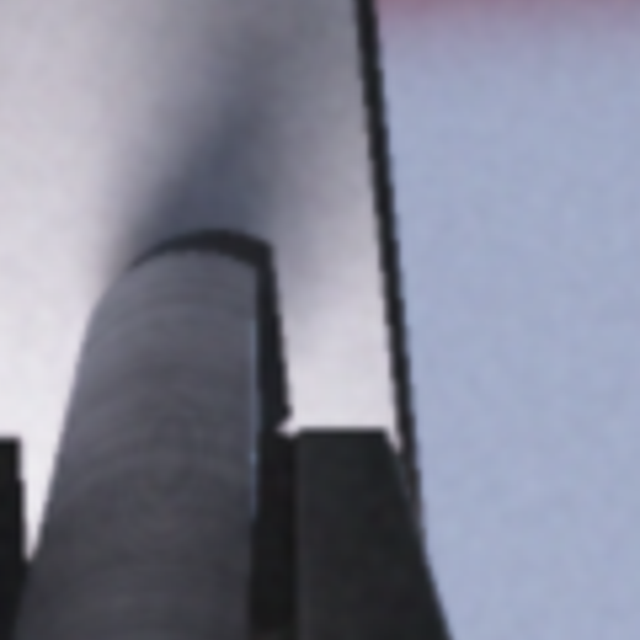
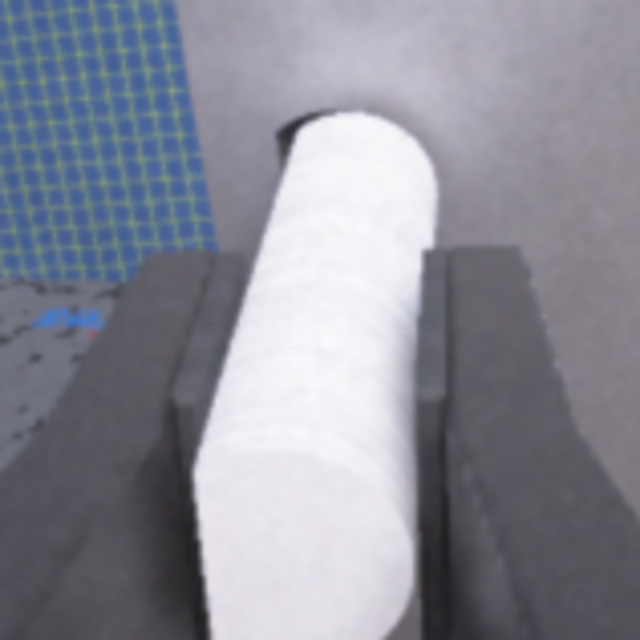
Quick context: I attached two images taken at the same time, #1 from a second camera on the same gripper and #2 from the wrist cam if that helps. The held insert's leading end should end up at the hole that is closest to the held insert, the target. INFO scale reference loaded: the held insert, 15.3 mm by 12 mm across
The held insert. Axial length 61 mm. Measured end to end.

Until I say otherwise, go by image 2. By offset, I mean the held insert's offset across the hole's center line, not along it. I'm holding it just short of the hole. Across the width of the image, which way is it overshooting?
To the right.
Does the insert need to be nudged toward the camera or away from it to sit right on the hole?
Away from it
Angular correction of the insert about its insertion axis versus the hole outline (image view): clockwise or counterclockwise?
counterclockwise
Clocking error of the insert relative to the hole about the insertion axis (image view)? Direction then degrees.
CW 6 deg
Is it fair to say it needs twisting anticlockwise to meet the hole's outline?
Yes
